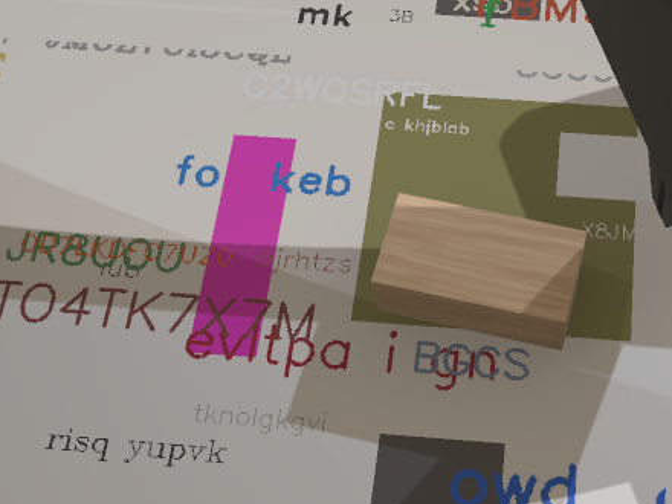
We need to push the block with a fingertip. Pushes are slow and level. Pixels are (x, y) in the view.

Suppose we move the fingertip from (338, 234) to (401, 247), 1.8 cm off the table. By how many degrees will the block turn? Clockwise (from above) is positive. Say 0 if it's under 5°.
0
